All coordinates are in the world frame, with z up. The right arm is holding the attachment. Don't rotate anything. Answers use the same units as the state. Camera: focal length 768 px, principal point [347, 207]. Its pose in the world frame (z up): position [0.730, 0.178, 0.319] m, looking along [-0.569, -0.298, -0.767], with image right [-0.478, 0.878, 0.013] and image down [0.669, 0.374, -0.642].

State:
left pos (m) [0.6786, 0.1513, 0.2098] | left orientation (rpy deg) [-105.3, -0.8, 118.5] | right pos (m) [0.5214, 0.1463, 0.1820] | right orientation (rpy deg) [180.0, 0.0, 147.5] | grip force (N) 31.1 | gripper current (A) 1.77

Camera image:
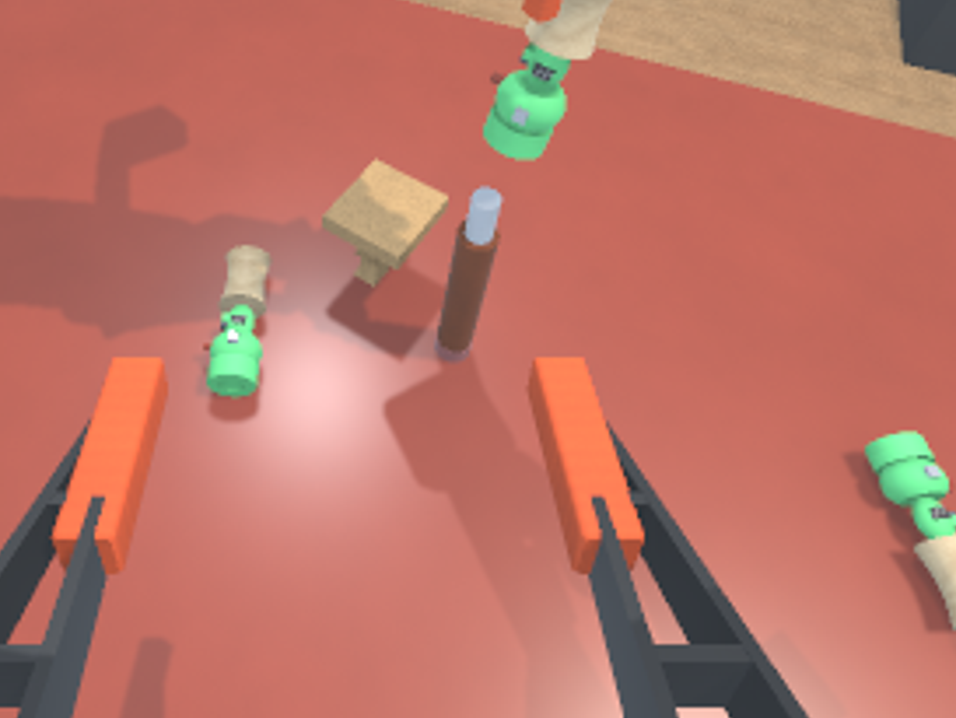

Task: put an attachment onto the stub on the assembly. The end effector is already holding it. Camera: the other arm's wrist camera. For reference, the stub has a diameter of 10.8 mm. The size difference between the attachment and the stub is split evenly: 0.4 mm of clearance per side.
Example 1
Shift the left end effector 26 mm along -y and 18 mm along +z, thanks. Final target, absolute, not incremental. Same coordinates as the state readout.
[0.6786, 0.1253, 0.2278]
